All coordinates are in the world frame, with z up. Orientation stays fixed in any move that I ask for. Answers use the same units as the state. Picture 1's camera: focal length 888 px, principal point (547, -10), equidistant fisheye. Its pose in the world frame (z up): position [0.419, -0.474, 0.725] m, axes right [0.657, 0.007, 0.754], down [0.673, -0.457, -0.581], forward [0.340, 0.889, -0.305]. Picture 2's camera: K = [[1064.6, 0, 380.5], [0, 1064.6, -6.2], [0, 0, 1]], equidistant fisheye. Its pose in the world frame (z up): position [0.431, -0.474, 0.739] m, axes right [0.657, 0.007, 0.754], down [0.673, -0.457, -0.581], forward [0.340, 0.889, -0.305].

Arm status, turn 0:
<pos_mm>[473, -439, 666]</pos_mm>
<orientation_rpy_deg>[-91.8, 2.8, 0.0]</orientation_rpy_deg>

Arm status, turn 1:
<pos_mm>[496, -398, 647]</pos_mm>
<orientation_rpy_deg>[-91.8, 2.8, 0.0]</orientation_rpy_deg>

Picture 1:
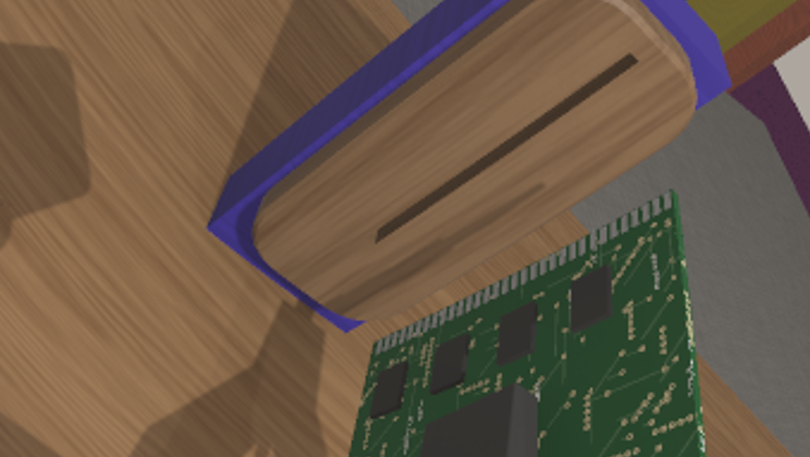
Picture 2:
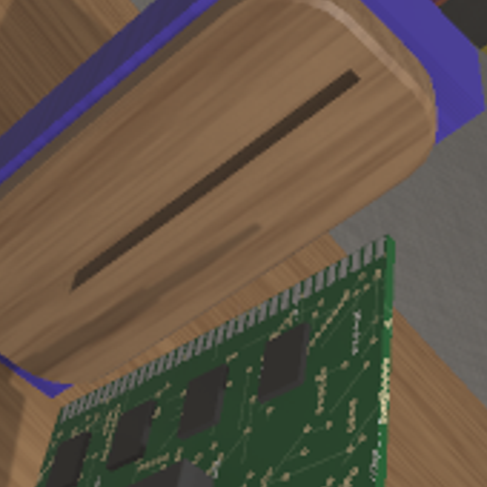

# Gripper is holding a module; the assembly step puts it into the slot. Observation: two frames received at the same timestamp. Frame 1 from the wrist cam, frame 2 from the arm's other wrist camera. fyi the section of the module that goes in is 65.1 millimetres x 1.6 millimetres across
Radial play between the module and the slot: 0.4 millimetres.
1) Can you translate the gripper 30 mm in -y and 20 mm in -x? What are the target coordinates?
[476, -428, 647]

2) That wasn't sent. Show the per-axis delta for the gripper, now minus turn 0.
[23, 41, -19]
